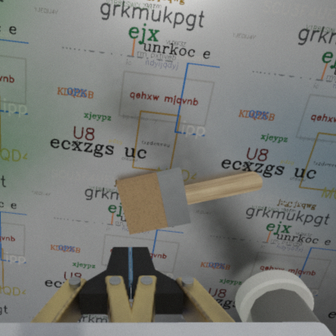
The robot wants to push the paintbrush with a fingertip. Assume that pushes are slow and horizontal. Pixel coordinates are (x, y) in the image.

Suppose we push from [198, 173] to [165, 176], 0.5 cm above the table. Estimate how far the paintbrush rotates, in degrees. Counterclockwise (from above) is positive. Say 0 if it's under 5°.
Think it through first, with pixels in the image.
In the image, it goes mostly left.
The center of mass is at [175, 197].
The push's line passes above the center of mass.
Pushing left, above the center of mass, turns it counterclockwise.
Answer: 22
